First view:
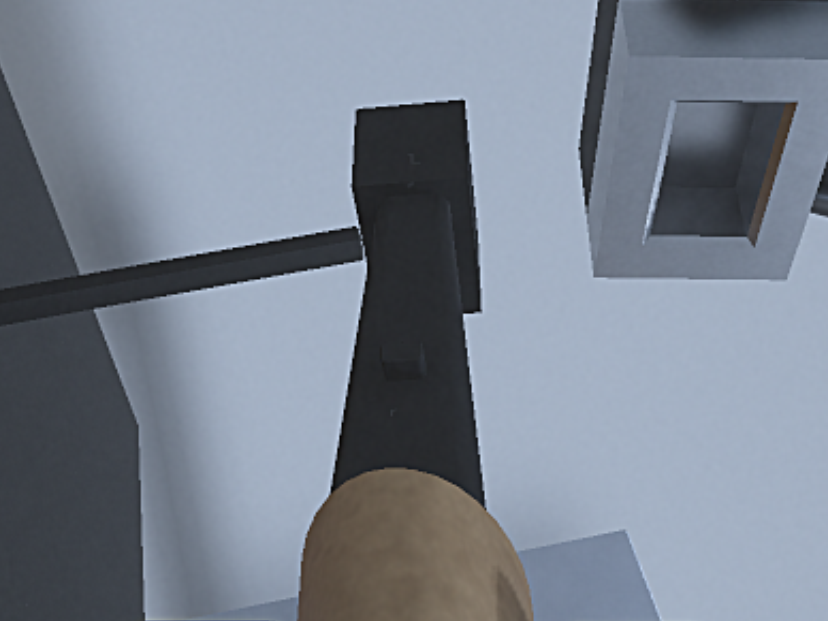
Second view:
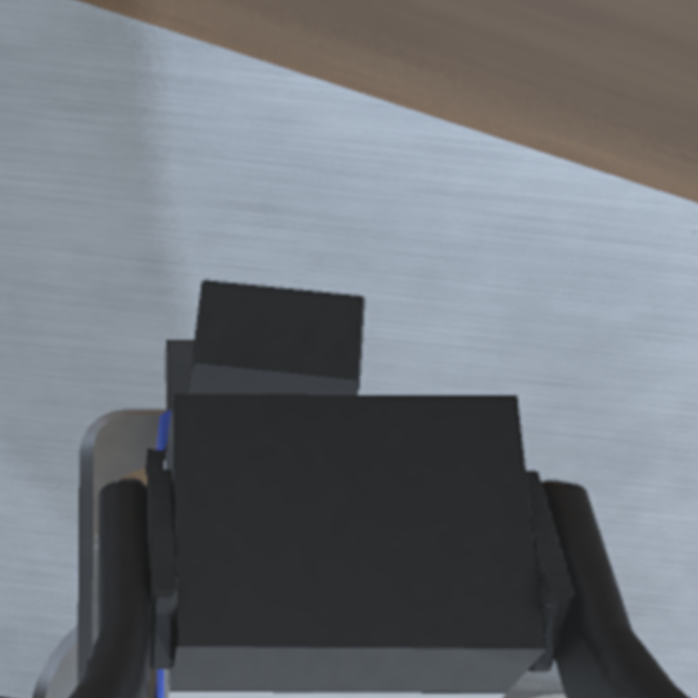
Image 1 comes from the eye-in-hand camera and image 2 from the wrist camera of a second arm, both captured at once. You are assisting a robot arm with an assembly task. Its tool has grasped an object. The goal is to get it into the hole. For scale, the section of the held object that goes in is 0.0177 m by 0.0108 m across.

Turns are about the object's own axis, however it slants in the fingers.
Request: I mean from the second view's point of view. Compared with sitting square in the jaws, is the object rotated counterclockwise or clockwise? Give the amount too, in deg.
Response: 7 degrees clockwise
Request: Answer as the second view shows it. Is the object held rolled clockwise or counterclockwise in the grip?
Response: clockwise
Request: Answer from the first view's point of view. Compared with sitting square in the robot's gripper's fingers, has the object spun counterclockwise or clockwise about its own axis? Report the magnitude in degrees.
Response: 7 degrees counterclockwise
